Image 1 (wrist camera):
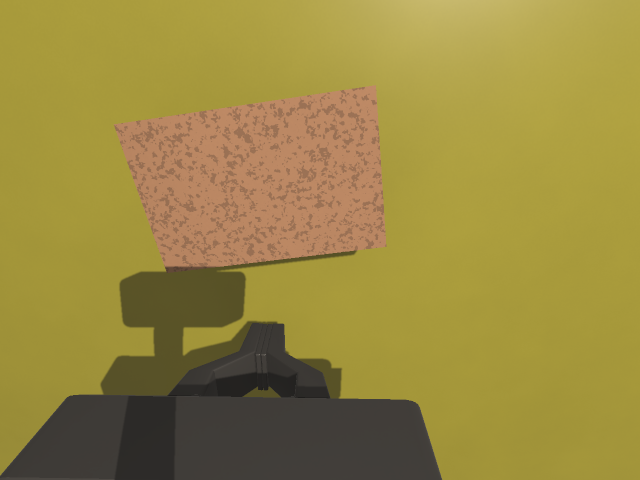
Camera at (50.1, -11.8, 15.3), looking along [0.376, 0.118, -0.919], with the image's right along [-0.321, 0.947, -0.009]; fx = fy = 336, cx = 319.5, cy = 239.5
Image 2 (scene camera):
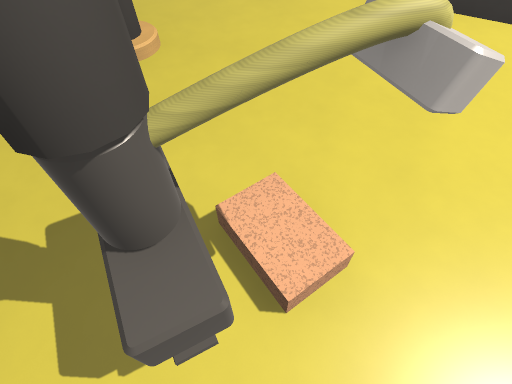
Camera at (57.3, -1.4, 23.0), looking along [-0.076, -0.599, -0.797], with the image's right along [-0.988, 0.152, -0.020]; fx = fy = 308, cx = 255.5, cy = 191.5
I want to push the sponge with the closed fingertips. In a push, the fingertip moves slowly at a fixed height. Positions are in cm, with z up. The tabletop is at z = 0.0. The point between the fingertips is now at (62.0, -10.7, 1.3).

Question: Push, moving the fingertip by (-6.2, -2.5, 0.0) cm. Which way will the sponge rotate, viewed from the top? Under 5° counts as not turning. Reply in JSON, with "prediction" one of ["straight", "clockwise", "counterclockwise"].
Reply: {"prediction": "clockwise"}

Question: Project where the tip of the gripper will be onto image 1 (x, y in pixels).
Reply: (251, 218)

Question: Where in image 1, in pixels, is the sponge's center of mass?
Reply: (264, 181)

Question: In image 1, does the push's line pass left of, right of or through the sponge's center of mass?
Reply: Left of it
